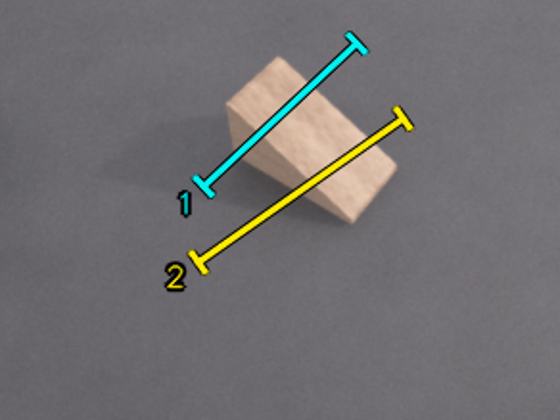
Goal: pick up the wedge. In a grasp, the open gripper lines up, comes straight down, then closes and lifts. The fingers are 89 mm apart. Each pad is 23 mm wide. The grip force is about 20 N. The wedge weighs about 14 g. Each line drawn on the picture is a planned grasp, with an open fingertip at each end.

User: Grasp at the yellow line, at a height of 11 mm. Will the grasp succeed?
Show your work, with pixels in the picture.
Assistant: Open fingertips: (198, 262) and (403, 118)
Way in: clear.
The fingers overlap it by 6 mm from their tips.
Width at the pads: 27 mm
Once gripped, the pads press on it head-on.
Weight: about 14 g
Center of mass: (298, 136), 13 mm horizontally from the middle of where it's gripped
The pads can hold that.
Answer: Yes.
